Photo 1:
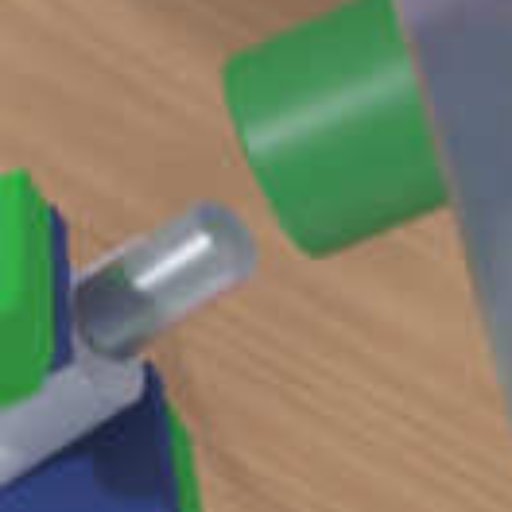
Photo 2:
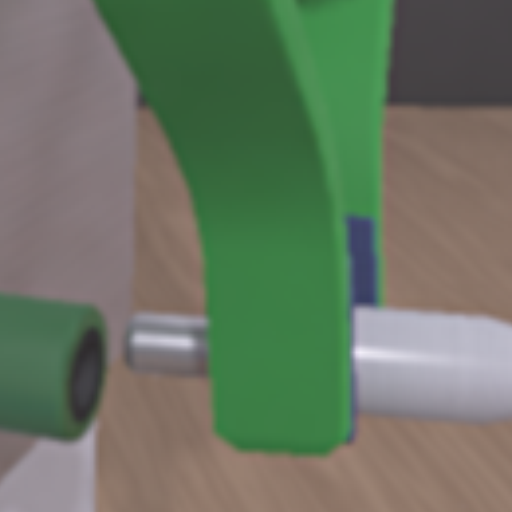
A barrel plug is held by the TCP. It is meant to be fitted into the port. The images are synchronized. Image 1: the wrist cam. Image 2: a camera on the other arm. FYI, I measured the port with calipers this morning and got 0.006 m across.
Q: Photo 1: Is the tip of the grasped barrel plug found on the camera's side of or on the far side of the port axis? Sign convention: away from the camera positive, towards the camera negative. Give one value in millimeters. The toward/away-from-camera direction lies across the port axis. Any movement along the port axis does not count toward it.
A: -1.7

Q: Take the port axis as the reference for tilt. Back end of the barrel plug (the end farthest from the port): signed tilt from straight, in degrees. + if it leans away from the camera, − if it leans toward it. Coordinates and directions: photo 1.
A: 6°

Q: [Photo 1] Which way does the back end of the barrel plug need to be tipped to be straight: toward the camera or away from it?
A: The back end needs to be tipped toward the camera.

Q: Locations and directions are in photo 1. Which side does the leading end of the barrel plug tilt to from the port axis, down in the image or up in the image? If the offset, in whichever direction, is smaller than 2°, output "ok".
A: Up

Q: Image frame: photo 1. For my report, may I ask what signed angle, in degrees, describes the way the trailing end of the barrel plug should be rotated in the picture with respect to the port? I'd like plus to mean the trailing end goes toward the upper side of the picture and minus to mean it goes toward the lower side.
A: +10°
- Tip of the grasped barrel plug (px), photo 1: x=237, y=232
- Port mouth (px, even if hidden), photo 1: x=268, y=160
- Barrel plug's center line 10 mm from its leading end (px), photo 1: x=104, y=320
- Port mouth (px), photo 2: x=86, y=375
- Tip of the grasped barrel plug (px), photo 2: x=126, y=342
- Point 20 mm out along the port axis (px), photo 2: x=302, y=408
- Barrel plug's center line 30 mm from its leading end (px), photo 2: x=456, y=369
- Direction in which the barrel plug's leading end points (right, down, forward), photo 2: [-0.98, -0.08, 0.18]
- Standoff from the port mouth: 3.1 mm
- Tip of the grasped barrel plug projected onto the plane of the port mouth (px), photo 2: x=94, y=337
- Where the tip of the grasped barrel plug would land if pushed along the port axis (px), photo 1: x=285, y=211
